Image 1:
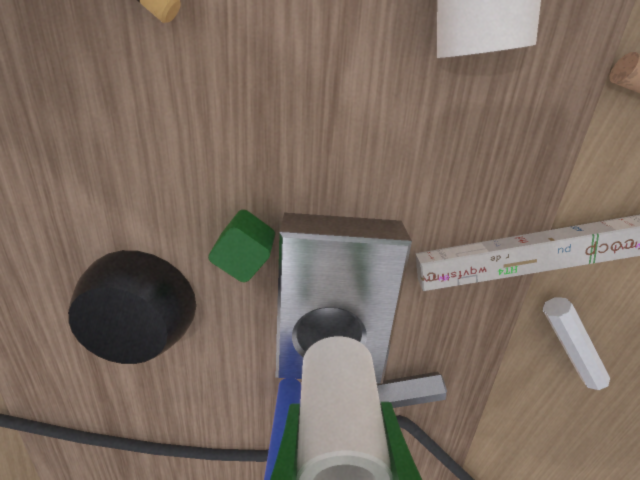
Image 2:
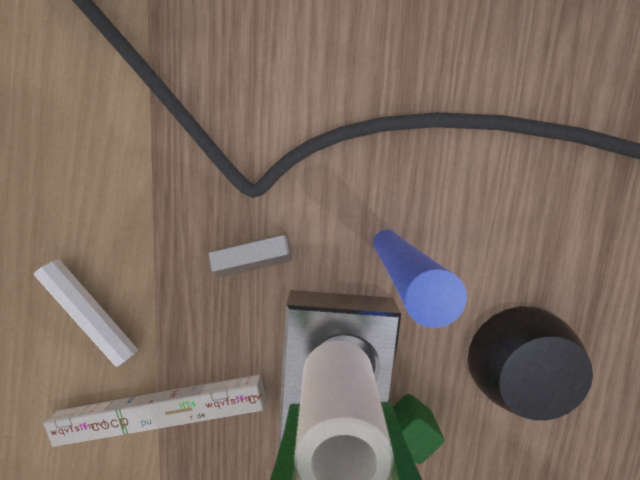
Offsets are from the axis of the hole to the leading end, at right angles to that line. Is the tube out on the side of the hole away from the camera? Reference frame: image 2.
No
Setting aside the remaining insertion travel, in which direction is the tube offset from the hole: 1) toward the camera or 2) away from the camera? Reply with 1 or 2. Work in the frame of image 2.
1
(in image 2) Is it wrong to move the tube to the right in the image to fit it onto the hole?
No
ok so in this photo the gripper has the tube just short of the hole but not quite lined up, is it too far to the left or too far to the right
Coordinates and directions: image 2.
too far to the left
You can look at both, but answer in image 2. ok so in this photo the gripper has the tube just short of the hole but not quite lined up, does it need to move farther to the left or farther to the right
farther to the right
